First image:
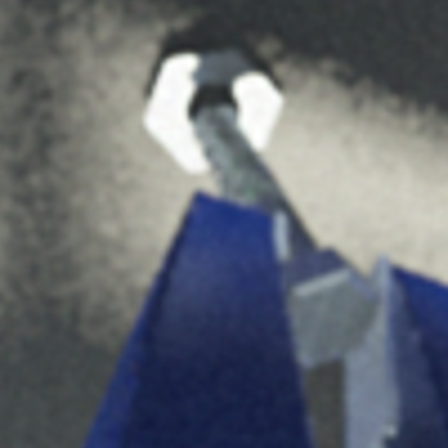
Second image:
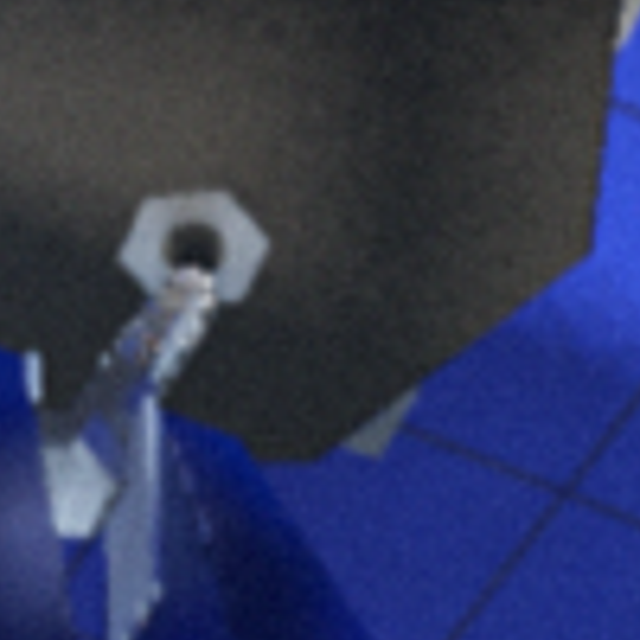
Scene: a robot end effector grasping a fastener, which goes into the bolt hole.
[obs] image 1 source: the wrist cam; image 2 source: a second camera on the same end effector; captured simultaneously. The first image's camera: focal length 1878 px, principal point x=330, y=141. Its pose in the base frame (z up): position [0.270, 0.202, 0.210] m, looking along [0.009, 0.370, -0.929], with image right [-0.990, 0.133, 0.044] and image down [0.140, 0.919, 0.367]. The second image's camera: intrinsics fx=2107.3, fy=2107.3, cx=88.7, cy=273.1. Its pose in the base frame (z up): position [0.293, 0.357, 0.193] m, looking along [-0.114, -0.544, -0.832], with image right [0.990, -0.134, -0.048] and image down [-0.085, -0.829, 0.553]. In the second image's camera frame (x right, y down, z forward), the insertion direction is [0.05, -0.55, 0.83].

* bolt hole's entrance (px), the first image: x=213, y=110
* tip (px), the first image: x=214, y=129
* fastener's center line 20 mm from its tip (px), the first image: x=282, y=242
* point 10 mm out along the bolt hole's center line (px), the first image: x=211, y=150
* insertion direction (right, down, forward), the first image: [-0.04, -0.37, 0.93]
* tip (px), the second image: x=190, y=295
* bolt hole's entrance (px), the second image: x=193, y=250
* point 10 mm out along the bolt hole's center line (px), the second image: x=193, y=319
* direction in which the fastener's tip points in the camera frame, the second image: [0.33, -0.41, 0.85]
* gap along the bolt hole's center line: 5.9 mm
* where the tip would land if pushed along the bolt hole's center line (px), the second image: x=191, y=255
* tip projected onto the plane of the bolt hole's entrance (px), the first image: x=215, y=105

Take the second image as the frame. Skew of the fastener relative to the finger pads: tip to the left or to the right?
right

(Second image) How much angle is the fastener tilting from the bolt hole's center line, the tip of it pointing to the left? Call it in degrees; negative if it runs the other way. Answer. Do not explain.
-16.5

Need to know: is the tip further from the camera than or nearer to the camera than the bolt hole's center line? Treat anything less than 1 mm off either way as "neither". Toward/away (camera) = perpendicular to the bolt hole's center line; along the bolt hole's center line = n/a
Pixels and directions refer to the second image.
neither

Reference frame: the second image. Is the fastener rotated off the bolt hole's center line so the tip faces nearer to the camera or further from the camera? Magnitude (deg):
8.2° further

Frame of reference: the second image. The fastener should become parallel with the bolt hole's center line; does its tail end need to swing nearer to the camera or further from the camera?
further

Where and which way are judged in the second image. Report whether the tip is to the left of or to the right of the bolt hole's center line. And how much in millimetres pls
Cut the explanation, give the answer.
0.2 mm left
